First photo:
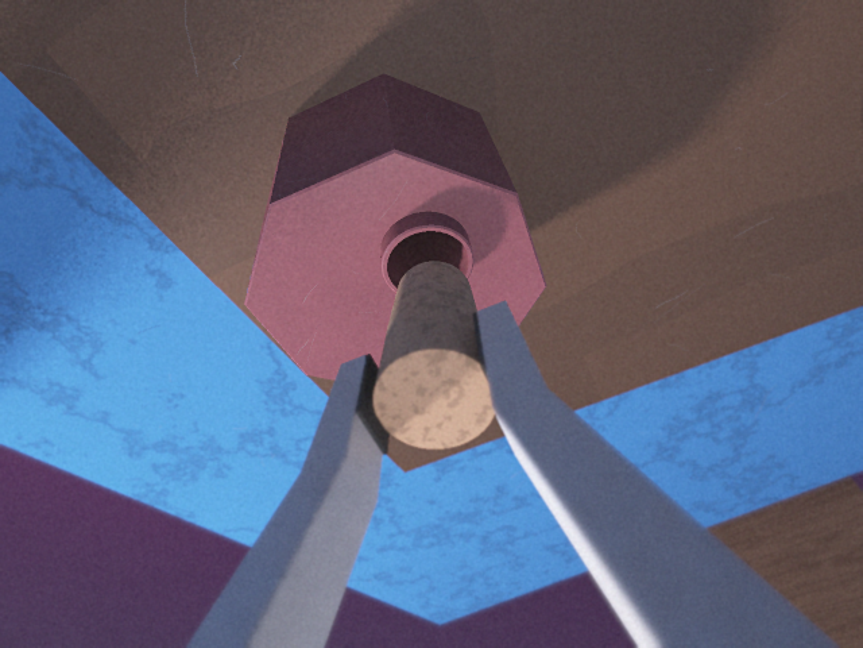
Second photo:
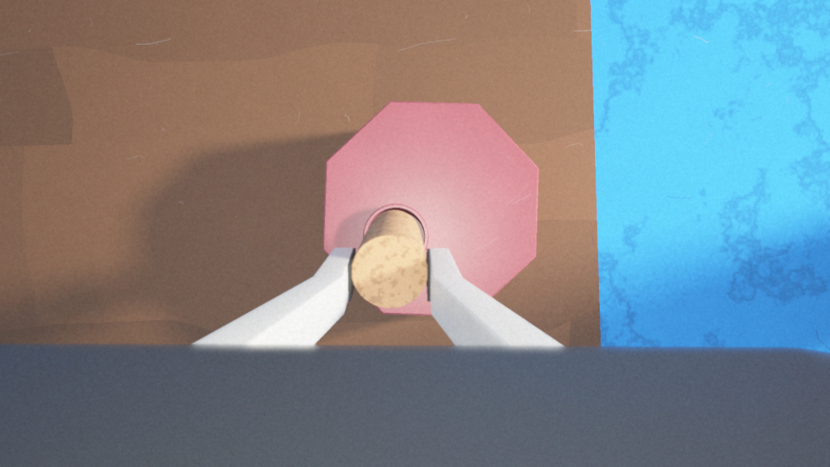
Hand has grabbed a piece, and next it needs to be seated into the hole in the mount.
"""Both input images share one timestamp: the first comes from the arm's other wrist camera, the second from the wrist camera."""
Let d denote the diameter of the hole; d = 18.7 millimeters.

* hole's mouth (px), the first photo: (428, 266)
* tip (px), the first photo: (434, 295)
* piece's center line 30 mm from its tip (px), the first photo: (435, 377)
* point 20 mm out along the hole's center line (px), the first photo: (439, 325)
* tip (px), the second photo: (394, 235)
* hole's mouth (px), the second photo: (395, 236)
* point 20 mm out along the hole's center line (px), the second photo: (393, 236)
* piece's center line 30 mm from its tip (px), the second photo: (390, 264)
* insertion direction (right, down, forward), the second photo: [0.01, 0.01, 1.00]
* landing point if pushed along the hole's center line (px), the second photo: (395, 235)
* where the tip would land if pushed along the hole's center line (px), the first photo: (429, 266)
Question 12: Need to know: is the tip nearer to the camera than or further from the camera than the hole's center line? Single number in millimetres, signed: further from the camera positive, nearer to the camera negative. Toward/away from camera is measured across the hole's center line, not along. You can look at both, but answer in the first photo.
0.2
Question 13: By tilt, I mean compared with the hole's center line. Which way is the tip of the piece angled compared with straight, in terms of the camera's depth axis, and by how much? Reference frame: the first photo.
Away from the camera, 14°
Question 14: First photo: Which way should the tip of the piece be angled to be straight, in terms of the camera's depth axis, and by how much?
Toward the camera, 14°
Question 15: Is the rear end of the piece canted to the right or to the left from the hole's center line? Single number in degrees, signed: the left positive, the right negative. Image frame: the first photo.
4
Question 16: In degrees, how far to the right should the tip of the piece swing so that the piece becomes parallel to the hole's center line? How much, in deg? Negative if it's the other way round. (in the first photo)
-4
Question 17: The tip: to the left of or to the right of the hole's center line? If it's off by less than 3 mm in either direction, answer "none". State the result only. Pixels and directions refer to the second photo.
none
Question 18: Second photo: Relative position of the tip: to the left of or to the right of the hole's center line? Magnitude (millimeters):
left, 0.1 mm
